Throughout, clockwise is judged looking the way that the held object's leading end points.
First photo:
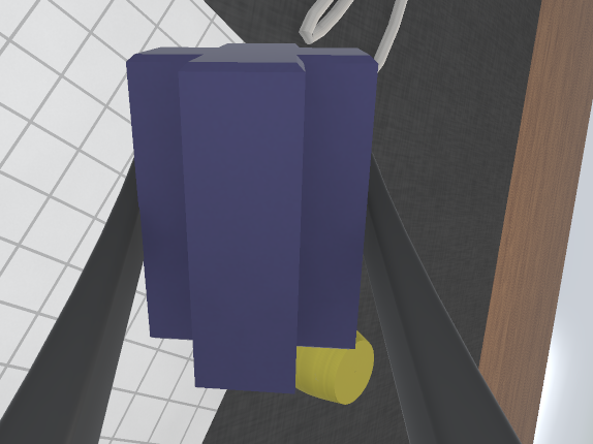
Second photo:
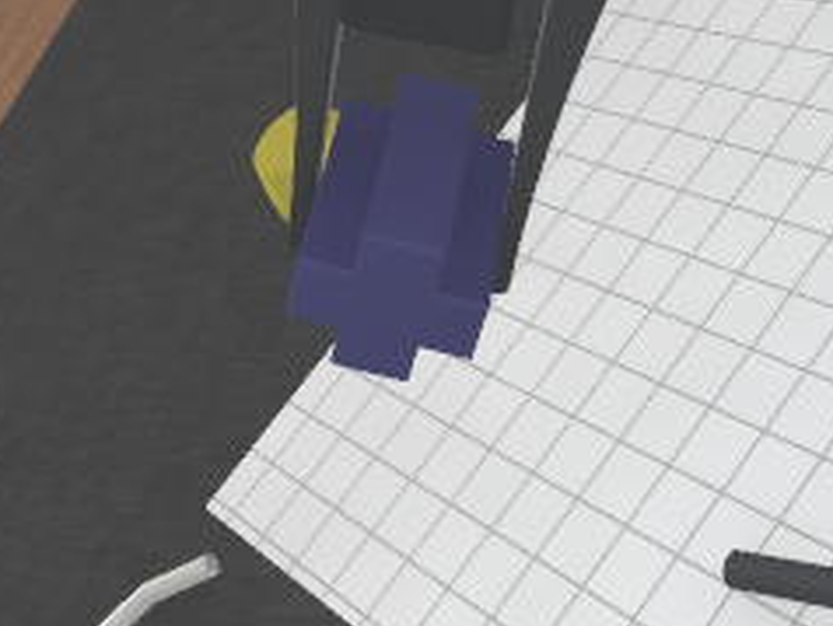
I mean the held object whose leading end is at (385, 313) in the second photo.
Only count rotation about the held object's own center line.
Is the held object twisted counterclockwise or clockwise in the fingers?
counterclockwise
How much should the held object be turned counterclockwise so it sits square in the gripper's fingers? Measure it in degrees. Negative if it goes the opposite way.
-5
